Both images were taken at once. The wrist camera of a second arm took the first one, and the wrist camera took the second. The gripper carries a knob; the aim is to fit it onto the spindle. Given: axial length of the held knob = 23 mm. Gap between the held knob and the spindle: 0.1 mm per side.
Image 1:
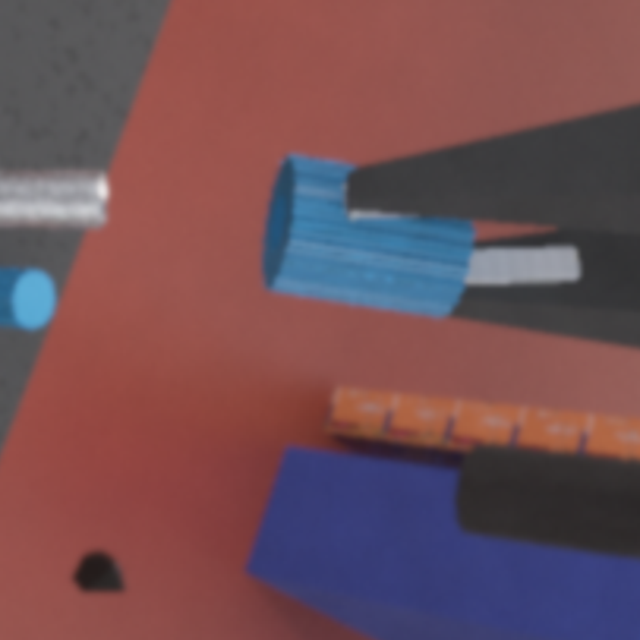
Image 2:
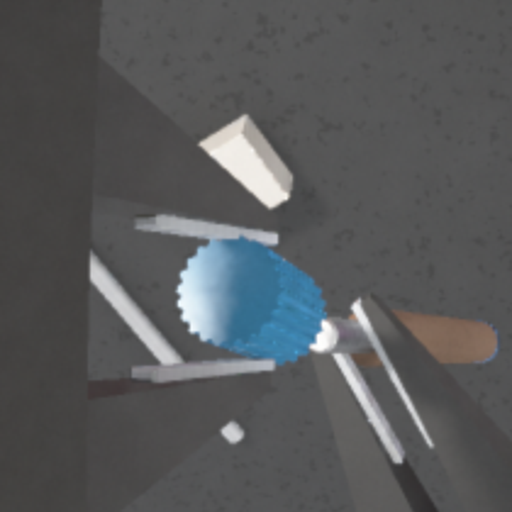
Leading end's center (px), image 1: x=278, y=222
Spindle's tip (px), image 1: x=105, y=199
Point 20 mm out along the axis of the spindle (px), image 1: x=271, y=202
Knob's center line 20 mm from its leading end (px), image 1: x=431, y=247
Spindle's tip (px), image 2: x=319, y=335
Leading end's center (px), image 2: x=279, y=315
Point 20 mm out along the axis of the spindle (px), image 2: x=274, y=333
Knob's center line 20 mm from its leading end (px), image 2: x=235, y=293
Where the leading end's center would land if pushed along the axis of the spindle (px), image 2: x=325, y=319
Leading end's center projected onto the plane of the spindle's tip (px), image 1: x=105, y=219

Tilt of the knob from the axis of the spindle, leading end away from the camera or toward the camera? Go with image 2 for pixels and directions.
Away

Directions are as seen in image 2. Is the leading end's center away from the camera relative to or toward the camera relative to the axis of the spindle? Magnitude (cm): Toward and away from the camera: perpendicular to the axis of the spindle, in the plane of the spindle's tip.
Toward, 0.11 cm

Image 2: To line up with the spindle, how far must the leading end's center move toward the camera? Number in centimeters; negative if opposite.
-0.11

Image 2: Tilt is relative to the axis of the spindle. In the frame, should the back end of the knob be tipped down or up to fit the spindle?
down

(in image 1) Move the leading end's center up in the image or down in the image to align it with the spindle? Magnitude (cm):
Up, 0.24 cm

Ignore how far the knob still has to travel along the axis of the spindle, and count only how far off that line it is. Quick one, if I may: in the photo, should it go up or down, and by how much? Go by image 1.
Up, 2.4 mm
